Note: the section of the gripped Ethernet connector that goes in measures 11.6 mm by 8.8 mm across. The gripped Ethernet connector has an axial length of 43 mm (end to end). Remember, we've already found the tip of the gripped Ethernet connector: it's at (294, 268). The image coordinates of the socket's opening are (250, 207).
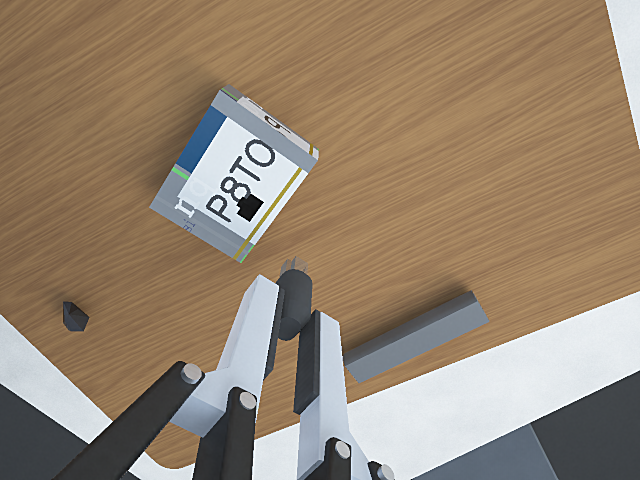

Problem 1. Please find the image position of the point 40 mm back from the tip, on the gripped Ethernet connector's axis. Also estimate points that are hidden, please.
(287, 323)
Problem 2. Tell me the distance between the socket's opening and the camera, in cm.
20.0 cm
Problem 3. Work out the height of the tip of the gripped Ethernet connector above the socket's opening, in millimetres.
10.5 mm
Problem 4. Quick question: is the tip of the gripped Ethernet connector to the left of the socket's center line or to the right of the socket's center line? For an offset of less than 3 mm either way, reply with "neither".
Right
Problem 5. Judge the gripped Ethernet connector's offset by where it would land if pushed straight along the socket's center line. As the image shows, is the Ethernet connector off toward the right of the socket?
Yes
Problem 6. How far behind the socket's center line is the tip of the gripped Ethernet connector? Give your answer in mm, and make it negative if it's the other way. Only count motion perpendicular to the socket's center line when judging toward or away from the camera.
18.8
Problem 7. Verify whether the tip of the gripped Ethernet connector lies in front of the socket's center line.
No
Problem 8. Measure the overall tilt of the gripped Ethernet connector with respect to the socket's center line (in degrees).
0 degrees
